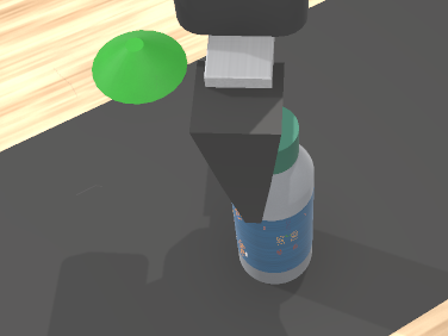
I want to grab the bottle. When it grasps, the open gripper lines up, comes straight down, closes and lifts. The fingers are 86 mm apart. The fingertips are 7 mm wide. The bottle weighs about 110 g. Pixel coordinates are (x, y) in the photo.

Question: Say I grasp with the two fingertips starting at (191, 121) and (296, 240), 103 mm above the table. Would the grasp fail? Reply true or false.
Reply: true
